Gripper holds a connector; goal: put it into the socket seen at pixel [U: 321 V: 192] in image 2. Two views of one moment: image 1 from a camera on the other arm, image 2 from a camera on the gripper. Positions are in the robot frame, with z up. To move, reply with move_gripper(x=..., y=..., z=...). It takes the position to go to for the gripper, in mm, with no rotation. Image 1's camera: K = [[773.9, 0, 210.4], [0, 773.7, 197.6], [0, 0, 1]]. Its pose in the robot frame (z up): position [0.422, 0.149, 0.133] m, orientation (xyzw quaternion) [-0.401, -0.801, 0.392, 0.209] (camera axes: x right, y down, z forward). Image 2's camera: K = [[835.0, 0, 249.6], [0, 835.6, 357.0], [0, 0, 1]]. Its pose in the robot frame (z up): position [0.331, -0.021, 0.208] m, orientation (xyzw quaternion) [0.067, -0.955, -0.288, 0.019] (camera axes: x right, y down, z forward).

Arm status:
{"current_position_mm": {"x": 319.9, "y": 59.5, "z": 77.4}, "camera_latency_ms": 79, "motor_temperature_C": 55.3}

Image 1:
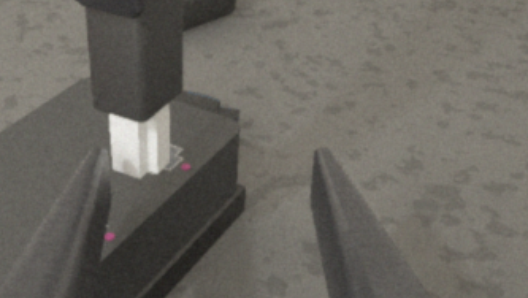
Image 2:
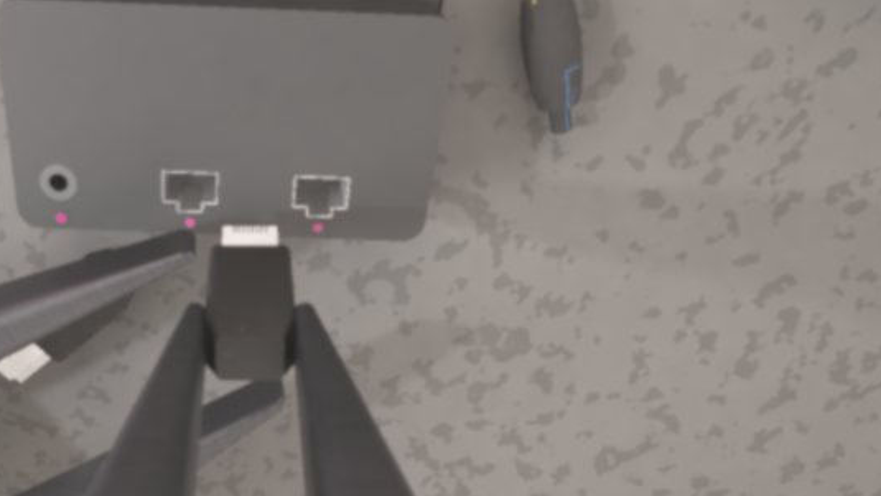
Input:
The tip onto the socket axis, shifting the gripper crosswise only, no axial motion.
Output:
move_gripper(x=304.9, y=50.7, z=77.4)
